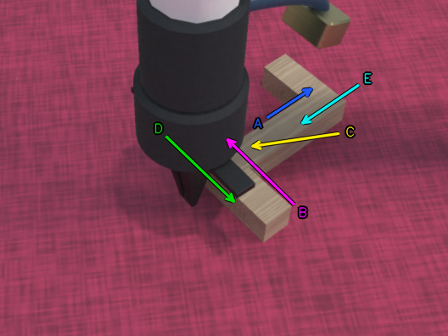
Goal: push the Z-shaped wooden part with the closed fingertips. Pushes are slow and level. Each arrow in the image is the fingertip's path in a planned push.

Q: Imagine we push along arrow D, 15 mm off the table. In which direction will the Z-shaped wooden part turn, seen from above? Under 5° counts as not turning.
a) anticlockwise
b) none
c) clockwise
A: a
